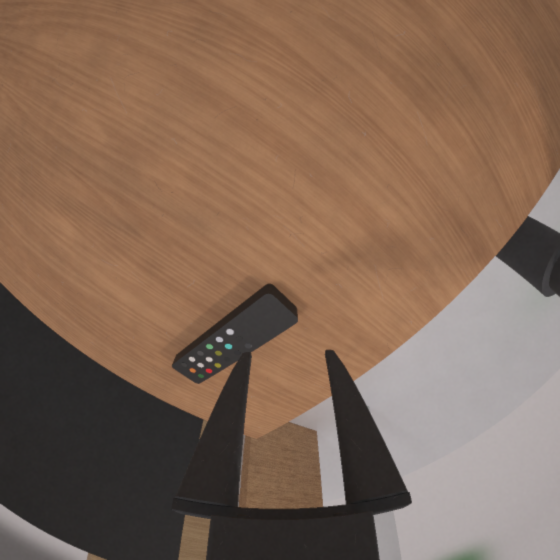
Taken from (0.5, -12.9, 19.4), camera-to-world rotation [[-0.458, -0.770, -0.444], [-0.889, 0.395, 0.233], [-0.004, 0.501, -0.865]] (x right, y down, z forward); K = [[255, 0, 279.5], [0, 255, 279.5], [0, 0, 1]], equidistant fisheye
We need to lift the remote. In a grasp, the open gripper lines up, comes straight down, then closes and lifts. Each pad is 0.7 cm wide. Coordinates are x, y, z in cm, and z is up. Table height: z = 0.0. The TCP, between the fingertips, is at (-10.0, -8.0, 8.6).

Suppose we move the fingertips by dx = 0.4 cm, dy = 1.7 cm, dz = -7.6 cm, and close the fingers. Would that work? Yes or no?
No

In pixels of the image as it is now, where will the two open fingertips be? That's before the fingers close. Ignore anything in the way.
(240, 293) and (292, 291)

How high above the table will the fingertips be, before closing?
1.0 cm
